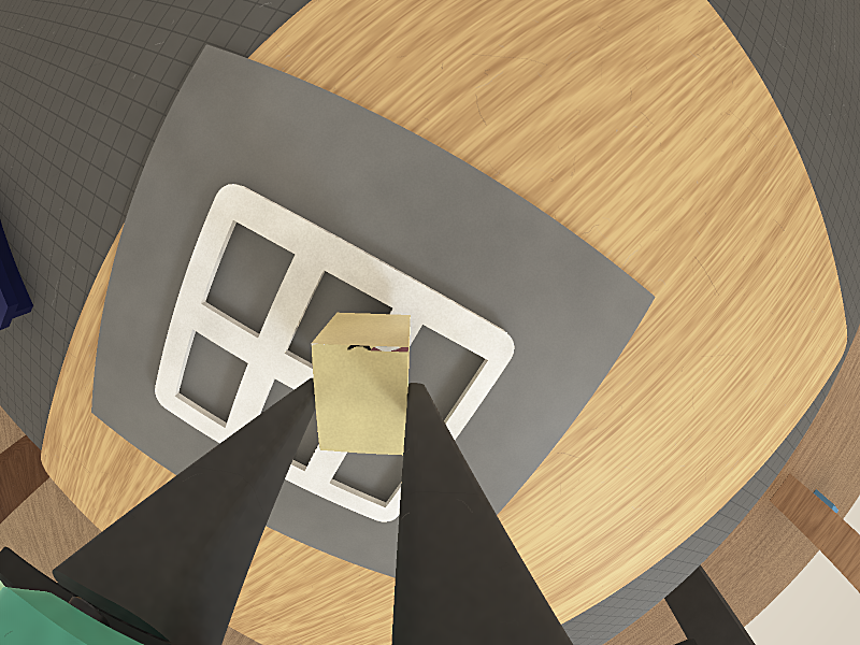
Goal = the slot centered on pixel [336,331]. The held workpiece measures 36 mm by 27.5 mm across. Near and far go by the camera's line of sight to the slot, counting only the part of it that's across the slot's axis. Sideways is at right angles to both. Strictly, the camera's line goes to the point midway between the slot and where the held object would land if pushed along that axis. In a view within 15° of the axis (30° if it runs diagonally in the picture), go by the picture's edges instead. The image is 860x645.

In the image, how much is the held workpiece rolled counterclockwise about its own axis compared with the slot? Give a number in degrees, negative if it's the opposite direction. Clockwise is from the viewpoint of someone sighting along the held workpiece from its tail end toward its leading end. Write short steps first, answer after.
Across its leading end, its midline runs from [338, 357] to [409, 360]
Matched to the slot, that would run from [341, 342] to [404, 375]
So it's rolled about 27° counterclockwise
Answer: 27

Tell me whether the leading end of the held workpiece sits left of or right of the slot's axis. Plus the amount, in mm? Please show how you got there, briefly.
Leading end at [373, 359], slot at [336, 331]
Gap along the axis ≈ 7.7 mm
Pushed straight in, it lands at [375, 352]
Its miss has a component of 44.4 px right
Scale that way ≈ 2.48 px/mm
Offset = 44.4 / 2.48 = 17.9 mm
Answer: Right, 17.9 mm

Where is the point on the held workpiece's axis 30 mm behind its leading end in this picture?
[363, 393]

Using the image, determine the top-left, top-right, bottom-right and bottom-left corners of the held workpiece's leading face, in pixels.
[337, 312], [410, 315], [407, 402], [339, 399]

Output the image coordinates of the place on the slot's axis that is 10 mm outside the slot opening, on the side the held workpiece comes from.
[330, 339]

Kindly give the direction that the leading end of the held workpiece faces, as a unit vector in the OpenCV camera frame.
[-0.04, -0.26, 0.96]

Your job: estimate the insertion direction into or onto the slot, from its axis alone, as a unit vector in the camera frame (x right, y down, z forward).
[-0.04, -0.26, 0.96]
